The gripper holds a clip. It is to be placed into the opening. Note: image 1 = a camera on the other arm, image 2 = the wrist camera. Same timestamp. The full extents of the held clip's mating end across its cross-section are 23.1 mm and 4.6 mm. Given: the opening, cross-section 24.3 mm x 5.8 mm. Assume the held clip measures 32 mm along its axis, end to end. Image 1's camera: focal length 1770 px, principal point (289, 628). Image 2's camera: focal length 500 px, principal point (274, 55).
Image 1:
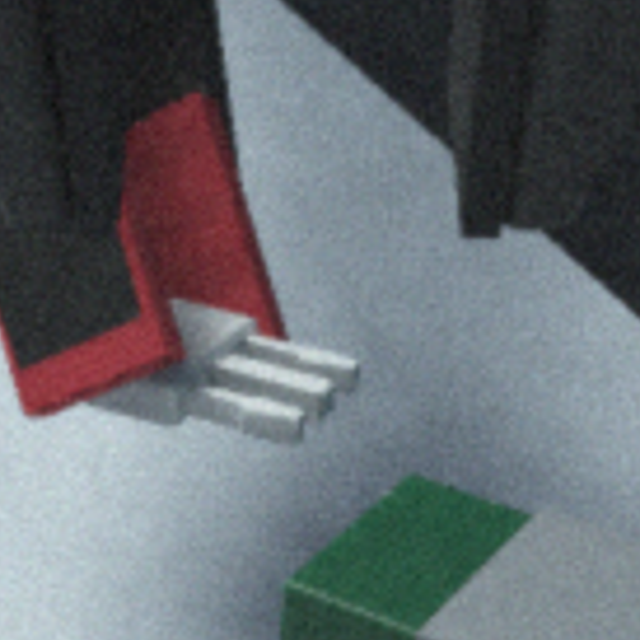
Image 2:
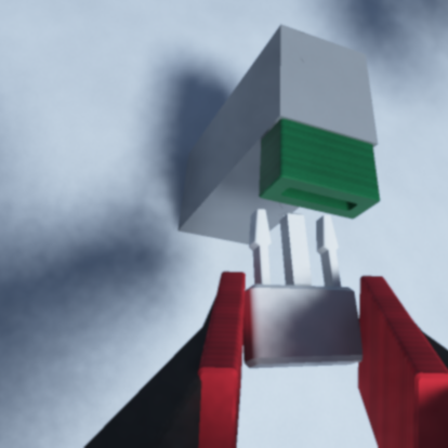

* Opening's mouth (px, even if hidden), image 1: (345, 572)
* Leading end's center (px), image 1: (328, 403)
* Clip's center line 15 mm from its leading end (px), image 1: (233, 377)
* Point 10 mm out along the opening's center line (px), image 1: (283, 547)
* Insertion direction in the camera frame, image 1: [0.85, 0.34, -0.40]
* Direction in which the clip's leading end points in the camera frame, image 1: [0.90, 0.28, -0.33]
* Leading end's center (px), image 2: (291, 215)
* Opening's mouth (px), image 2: (319, 199)
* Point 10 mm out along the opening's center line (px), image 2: (321, 232)
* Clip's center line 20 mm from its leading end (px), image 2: (300, 301)
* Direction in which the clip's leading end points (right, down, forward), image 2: [-0.08, -0.78, 0.62]
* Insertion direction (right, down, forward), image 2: [0.01, -0.75, 0.66]
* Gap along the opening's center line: 13.8 mm
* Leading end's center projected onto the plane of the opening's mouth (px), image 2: (291, 166)
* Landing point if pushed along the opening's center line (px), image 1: (415, 432)

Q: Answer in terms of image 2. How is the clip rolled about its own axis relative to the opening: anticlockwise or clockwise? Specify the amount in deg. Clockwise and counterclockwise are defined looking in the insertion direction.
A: Anticlockwise, 2°

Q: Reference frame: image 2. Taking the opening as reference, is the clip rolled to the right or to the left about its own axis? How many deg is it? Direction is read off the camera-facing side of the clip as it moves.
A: Left, 2°

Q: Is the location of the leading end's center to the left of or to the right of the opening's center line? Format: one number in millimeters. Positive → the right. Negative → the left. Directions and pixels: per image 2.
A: -7.9

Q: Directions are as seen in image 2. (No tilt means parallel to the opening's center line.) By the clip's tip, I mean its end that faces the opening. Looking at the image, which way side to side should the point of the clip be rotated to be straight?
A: Right

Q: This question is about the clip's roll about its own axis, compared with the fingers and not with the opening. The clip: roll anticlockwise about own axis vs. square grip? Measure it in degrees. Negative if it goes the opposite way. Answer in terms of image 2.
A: -22

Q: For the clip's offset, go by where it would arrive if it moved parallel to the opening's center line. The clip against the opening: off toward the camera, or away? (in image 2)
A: toward the camera

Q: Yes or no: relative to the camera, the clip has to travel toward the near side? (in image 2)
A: No

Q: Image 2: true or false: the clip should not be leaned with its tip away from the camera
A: false

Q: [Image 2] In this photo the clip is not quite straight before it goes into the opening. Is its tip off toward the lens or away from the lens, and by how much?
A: Toward the lens, 4°
